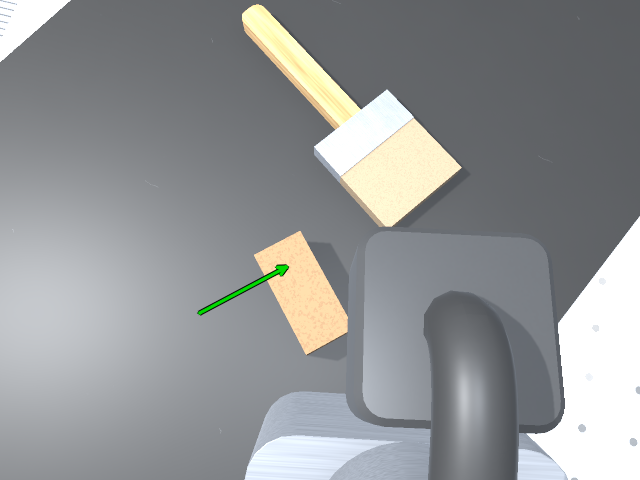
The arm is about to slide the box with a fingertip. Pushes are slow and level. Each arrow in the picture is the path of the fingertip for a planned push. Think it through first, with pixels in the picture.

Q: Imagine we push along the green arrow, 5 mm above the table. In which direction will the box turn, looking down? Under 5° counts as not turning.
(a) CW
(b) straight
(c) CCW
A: Center of mass: (303, 294)
Path: (199, 313) to (286, 267)
Looking along the push, its line passes 21 mm left of the center of mass.
Pushing on the left turns it clockwise.
Answer: a
